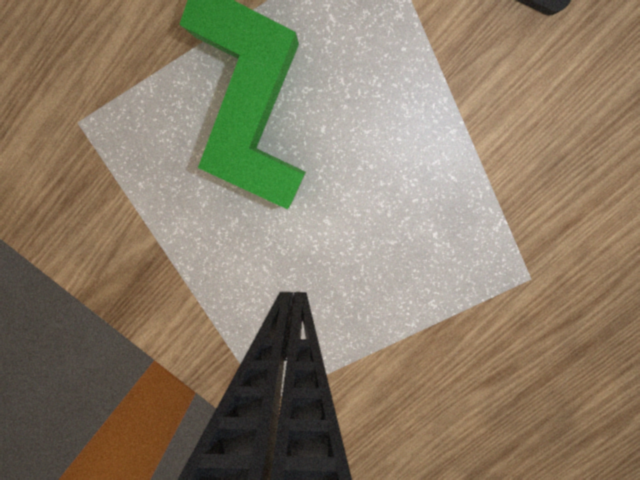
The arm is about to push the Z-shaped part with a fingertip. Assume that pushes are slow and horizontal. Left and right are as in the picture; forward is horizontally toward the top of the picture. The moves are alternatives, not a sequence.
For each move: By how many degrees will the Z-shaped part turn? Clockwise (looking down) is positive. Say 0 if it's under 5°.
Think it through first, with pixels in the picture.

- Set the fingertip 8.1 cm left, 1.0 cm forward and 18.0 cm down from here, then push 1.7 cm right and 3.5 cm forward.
Center of mass: [249, 105]
Path: [212, 193] to [230, 147]
Looking along the push, its line passes 0.2 cm left of the center of mass.
That leaves almost no lever to turn it.
Answer: 0

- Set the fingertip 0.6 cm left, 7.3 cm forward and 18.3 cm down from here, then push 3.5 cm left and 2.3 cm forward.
Center of mass: [249, 105]
Path: [305, 110] to [259, 77]
Looking along the push, its line passes 2.1 cm right of the center of mass.
Pushing on the right turns it counterclockwise.
Answer: -15
